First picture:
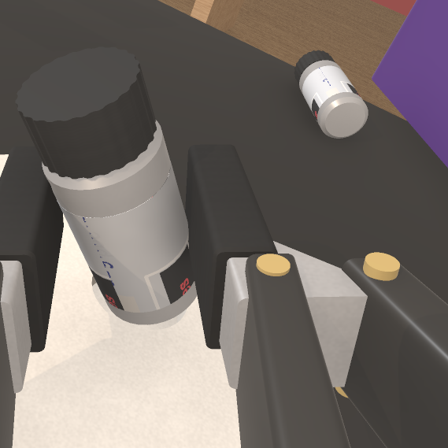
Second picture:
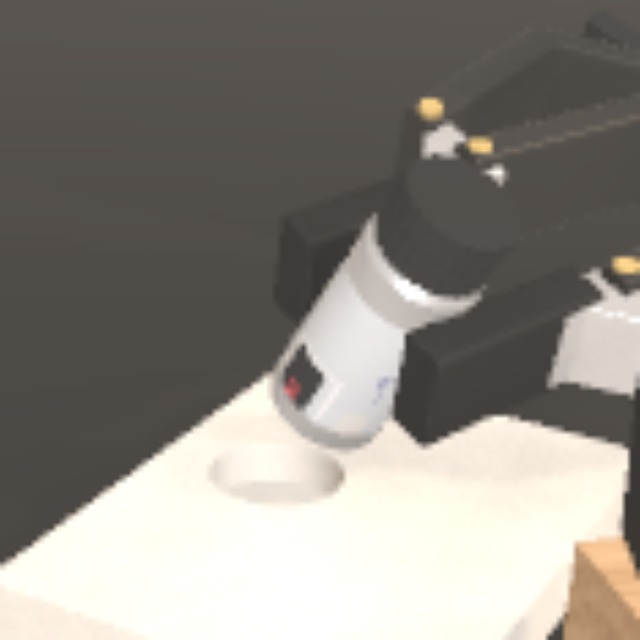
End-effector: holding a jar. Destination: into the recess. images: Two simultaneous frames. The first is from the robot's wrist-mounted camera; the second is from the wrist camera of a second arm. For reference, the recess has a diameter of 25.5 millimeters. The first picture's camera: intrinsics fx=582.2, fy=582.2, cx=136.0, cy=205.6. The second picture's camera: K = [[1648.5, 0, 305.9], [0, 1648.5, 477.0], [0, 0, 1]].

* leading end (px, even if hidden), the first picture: (154, 287)
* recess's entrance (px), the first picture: (140, 290)
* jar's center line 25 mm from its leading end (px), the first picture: (126, 212)
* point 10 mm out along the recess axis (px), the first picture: (151, 262)
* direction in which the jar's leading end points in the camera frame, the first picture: [0.25, 0.70, 0.67]
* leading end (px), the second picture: (321, 407)
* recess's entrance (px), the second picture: (277, 473)
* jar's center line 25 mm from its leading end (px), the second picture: (380, 323)
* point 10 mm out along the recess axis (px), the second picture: (279, 425)
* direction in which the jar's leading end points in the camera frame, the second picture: [-0.41, 0.57, 0.71]
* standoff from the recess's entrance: 11.3 mm
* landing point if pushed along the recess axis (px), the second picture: (318, 460)
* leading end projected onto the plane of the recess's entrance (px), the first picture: (140, 319)

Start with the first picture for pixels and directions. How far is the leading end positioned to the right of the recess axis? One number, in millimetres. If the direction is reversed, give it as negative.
2.9

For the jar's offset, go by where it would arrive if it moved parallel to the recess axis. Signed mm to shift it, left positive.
2.9 mm

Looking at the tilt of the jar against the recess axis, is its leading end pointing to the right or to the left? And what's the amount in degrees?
right, 27 degrees

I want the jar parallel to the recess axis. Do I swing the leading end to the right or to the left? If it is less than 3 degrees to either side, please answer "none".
left

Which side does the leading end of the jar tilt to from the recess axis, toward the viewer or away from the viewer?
away

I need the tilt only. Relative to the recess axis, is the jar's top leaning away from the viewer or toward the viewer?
toward

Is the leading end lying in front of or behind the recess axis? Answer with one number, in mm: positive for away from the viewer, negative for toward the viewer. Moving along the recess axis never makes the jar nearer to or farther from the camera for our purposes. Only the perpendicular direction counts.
-9.3

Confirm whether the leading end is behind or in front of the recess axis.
in front
